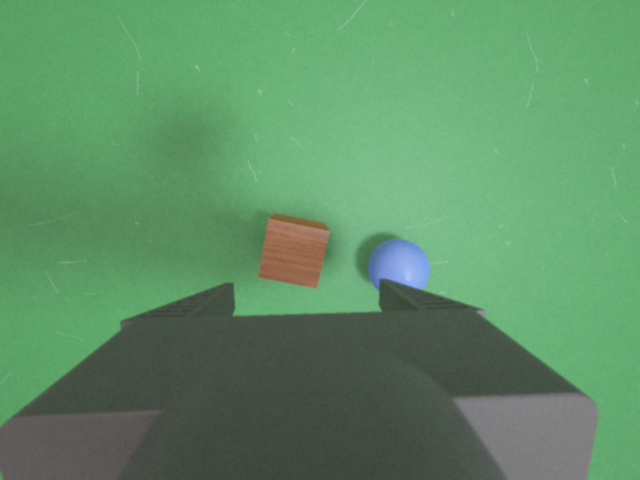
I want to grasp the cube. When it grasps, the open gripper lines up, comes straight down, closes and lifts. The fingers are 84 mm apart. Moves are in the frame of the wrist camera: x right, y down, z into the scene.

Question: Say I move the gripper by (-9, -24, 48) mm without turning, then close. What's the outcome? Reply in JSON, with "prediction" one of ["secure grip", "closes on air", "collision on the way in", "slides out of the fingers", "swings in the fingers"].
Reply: {"prediction": "secure grip"}

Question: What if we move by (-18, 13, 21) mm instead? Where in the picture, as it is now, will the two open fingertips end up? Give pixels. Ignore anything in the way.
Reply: (215, 309) and (345, 306)

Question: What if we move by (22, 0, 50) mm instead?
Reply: (283, 283) and (395, 280)

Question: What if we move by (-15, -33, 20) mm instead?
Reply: (220, 238) and (350, 236)
